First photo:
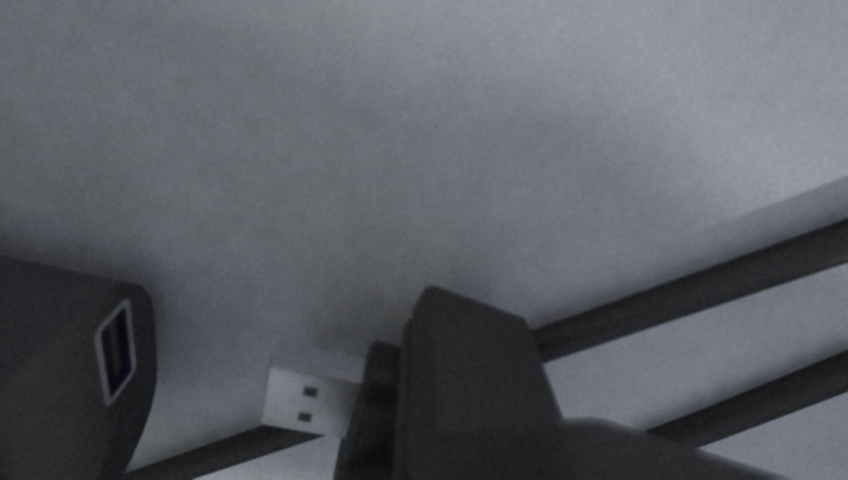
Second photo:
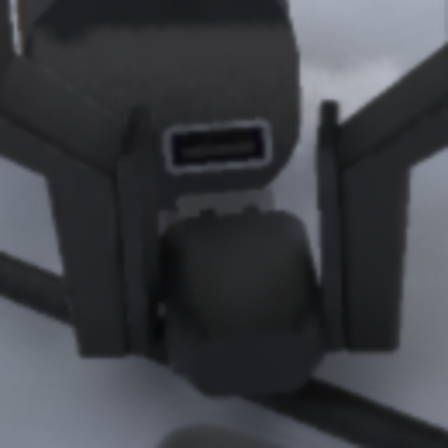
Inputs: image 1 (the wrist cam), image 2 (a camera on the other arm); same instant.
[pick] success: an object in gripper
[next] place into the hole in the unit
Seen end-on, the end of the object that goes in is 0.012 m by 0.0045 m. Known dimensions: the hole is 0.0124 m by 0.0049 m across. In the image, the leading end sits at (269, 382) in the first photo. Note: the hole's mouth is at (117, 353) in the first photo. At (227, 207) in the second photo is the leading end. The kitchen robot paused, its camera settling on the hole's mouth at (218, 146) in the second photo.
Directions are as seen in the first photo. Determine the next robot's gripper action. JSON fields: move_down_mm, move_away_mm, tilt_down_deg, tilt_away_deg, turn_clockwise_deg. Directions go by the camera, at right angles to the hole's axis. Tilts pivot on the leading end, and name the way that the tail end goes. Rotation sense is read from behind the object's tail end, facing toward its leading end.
{"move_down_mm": -0.1, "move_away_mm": -0.1, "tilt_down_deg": 0, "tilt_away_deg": 0, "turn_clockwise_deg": 0}

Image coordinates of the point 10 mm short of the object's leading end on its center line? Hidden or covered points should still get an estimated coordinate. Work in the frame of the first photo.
(342, 396)

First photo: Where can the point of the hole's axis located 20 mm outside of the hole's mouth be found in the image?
(274, 383)

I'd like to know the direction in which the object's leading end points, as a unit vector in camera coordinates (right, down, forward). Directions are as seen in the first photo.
[-0.96, -0.24, -0.14]

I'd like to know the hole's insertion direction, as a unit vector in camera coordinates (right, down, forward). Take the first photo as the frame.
[-0.96, -0.24, -0.13]

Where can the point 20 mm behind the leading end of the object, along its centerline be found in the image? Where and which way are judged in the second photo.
(238, 281)

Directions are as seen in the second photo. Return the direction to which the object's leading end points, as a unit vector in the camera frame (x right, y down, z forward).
[-0.10, -0.31, 0.95]

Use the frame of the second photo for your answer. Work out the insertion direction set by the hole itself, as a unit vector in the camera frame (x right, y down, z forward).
[-0.10, -0.31, 0.95]

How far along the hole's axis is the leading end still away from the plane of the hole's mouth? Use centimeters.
1.93 cm

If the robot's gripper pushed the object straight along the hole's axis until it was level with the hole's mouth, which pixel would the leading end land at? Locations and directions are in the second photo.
(216, 146)

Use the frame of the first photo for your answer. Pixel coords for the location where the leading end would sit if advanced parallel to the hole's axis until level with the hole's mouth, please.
(117, 354)
